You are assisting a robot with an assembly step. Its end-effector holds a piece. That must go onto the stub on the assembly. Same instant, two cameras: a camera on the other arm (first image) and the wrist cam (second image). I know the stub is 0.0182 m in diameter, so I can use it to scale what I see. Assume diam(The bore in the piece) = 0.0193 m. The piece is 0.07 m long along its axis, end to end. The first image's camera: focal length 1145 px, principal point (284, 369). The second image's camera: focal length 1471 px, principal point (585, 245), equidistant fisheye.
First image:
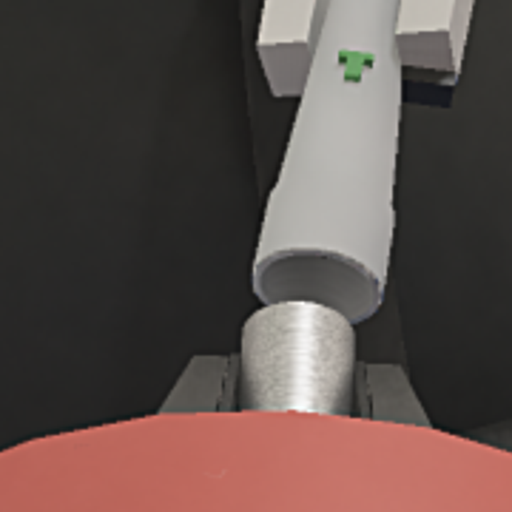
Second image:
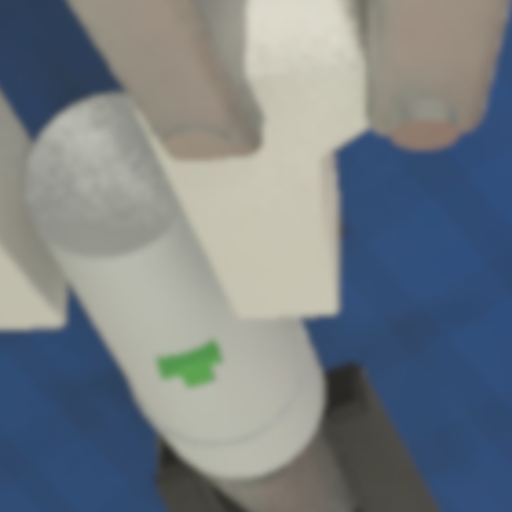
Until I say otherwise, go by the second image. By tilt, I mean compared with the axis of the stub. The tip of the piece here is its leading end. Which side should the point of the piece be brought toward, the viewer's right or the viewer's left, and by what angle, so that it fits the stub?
The viewer's right, 8°

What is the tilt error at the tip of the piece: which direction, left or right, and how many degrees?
Left, 8°

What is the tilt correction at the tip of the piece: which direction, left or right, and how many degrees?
Right, 8°

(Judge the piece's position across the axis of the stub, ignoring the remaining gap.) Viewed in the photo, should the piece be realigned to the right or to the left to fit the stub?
Left

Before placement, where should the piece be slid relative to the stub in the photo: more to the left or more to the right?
It should be slid more to the left.

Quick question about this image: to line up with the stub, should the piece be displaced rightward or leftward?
It should be displaced leftward.

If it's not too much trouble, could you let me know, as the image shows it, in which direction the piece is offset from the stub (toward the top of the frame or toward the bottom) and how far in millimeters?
Toward the top of the frame, 0.8 mm

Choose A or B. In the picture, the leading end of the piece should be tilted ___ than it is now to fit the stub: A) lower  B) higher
A

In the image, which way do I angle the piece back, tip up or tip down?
Tip down

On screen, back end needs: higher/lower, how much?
Higher, 2°
